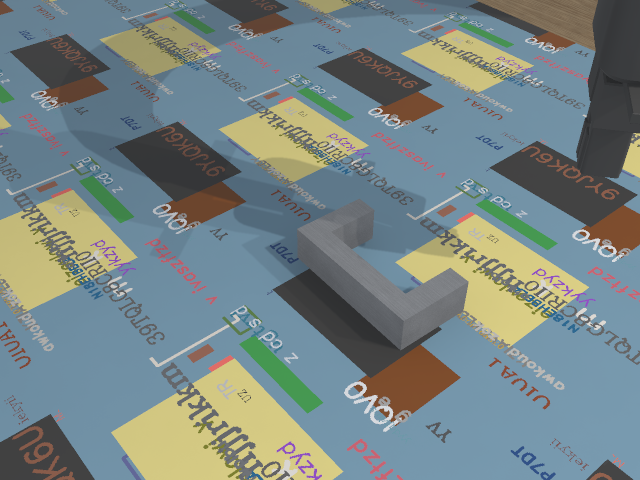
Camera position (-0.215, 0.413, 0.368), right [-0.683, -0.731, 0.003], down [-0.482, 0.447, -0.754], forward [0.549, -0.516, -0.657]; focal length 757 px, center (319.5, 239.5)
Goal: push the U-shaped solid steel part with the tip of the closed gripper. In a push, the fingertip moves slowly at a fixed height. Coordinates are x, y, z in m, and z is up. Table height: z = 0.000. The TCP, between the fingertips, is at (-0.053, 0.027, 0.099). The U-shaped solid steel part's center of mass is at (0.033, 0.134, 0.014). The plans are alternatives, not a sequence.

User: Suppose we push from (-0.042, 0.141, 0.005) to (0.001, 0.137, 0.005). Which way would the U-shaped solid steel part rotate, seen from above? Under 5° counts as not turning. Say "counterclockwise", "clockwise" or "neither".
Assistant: neither

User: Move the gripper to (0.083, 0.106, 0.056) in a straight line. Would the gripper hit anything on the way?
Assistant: No.

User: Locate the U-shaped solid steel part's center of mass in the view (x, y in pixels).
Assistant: (369, 274)

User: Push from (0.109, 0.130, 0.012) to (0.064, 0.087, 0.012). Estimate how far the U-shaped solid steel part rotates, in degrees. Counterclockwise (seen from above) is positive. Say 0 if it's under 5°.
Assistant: -29

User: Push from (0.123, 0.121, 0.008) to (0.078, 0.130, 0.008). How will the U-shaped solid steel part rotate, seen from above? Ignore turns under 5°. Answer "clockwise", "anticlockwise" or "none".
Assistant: none

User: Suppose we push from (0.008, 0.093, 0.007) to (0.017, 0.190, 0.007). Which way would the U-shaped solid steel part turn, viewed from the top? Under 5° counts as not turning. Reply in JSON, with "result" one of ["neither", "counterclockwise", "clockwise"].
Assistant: {"result": "clockwise"}

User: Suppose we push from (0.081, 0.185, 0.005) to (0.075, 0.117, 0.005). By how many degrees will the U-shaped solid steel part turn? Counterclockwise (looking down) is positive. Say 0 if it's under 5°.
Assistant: -33

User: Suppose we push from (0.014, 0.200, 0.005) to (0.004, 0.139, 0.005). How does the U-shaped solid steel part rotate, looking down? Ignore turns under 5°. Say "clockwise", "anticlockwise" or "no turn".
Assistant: anticlockwise

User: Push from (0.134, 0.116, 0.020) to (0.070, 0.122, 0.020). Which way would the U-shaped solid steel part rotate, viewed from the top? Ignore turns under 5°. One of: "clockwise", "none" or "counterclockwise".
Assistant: none

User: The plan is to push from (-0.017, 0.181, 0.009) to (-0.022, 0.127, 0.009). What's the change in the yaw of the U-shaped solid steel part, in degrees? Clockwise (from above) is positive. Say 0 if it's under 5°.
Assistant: -30

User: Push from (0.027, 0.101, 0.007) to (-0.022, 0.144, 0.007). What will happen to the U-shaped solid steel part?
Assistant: It slides, and turns clockwise by about 25° (seen from above).
